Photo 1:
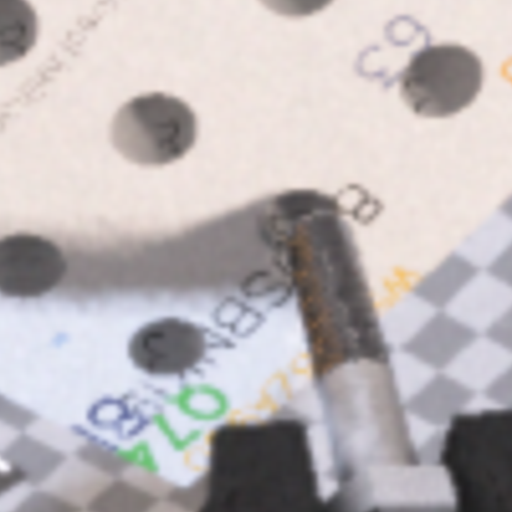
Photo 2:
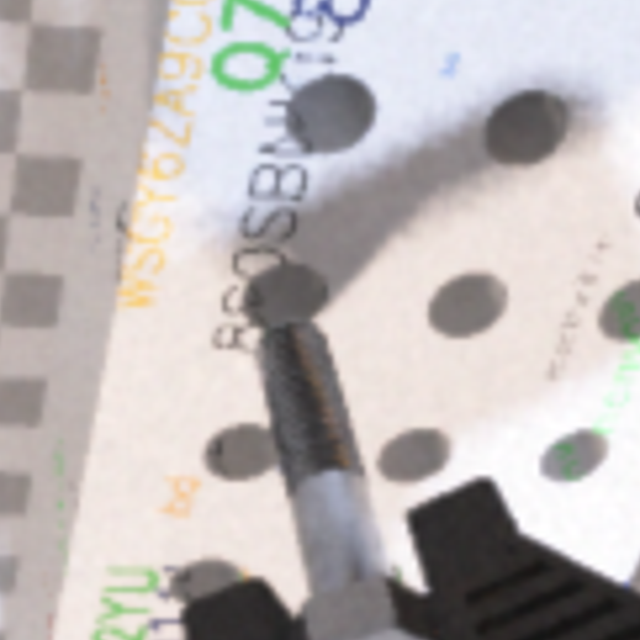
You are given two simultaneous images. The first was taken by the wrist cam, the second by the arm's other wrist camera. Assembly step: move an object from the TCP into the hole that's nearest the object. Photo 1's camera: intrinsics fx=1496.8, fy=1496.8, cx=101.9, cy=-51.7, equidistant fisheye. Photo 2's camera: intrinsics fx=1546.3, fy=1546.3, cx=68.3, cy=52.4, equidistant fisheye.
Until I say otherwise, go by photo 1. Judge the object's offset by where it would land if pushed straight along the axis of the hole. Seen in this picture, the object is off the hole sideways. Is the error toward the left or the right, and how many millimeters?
Toward the right, 2 mm
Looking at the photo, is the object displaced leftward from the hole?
No
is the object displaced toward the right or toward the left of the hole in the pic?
toward the right
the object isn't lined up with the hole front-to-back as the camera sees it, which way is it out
forward, toward the camera
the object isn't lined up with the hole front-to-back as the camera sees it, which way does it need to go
back, away from the camera
